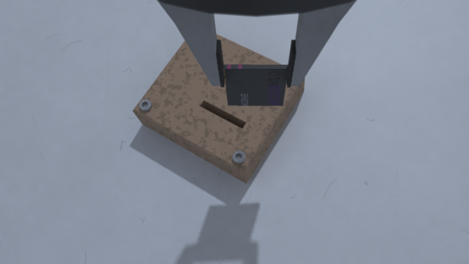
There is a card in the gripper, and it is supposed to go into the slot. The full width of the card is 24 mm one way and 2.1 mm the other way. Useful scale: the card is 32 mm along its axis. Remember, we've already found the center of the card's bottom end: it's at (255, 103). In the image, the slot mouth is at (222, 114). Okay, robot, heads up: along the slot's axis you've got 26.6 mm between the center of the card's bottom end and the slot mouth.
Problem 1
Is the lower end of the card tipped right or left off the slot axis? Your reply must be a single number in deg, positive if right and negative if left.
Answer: -4
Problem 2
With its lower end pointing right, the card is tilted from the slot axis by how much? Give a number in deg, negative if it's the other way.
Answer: -4
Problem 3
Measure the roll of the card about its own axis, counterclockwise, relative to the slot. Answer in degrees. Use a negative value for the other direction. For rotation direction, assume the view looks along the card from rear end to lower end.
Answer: 31
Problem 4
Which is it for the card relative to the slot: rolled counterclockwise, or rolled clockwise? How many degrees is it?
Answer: 31 degrees counterclockwise
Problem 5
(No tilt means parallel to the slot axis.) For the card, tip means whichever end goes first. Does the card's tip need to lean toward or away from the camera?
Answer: It needs to lean toward the camera.
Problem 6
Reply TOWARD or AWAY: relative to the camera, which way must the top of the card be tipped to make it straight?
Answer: AWAY
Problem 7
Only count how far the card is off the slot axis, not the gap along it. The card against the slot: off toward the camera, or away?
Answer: toward the camera
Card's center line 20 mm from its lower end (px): (255, 82)
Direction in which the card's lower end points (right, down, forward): [0.04, 0.37, 0.93]
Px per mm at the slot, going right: 2.0
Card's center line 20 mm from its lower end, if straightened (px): (251, 81)
